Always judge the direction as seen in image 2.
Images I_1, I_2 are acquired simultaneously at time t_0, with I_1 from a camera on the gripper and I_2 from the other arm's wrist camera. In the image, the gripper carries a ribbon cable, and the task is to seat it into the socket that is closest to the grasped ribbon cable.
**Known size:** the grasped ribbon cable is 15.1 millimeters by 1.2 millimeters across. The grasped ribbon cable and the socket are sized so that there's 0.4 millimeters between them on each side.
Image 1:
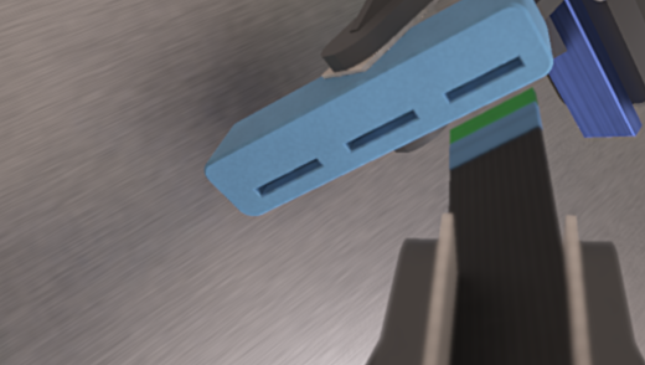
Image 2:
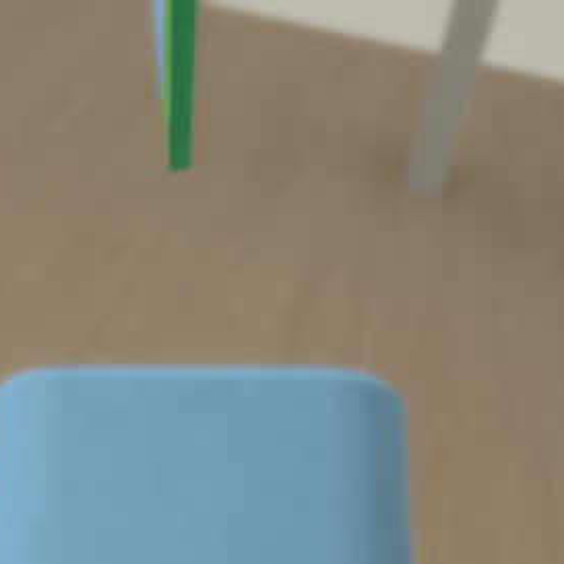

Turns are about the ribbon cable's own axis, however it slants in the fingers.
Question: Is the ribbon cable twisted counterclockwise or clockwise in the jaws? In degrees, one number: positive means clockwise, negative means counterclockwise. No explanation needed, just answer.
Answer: +30
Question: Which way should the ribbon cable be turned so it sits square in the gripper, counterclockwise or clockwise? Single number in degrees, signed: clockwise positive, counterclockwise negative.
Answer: -30
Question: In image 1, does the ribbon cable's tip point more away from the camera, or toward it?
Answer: away
